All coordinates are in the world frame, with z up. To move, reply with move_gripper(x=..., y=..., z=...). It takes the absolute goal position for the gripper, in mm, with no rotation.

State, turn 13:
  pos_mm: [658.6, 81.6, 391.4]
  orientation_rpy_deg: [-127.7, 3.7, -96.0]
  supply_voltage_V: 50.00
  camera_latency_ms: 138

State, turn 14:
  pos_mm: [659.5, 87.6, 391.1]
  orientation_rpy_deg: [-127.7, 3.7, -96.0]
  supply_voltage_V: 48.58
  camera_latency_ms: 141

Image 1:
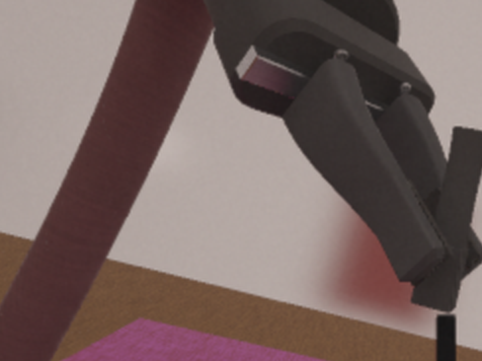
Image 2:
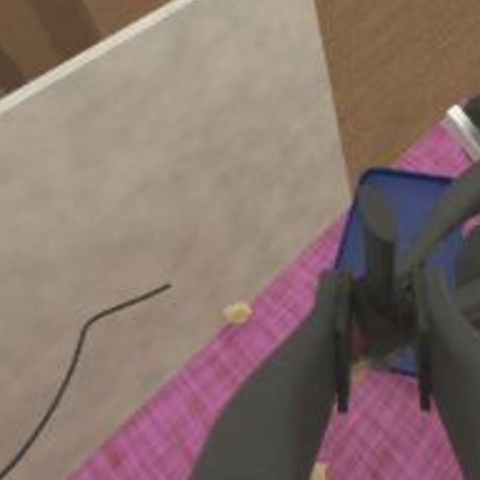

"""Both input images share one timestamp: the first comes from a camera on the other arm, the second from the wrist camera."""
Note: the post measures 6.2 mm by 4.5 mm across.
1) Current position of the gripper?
[659.5, 87.6, 391.1]
